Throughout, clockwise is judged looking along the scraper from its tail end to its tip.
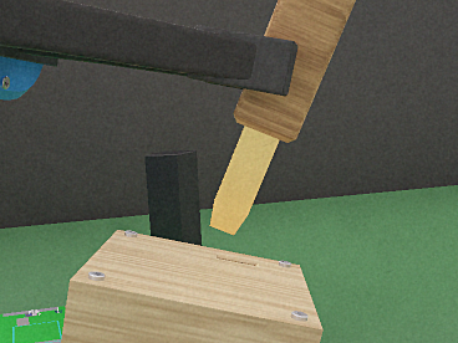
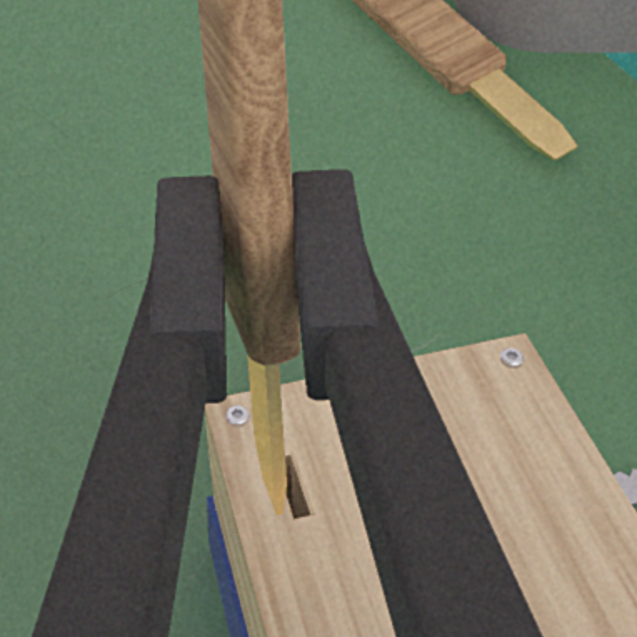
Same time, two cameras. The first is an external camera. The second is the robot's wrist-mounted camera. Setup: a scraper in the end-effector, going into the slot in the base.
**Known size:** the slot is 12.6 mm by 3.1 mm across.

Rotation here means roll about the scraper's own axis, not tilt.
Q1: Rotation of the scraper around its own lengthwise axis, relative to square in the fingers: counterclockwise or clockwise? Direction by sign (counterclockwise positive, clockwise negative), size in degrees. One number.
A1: 14
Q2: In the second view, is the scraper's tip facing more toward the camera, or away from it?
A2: away
